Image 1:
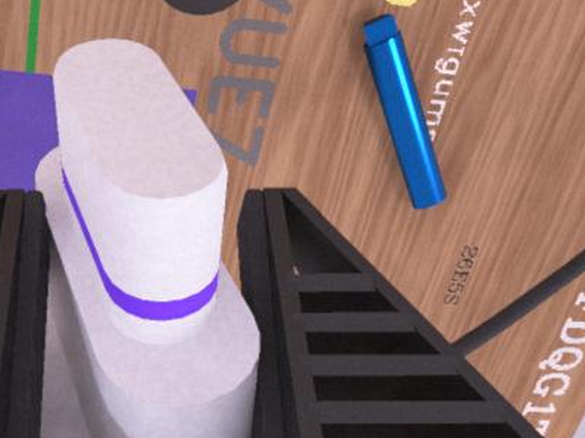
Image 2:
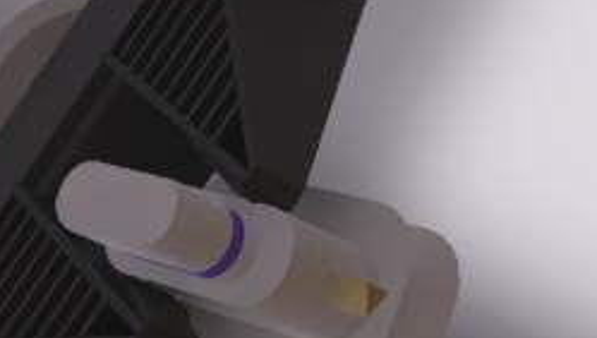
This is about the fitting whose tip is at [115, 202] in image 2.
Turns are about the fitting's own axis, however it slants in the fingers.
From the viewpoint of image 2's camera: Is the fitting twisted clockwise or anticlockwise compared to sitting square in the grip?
Anticlockwise

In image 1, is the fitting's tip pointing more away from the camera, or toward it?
Toward
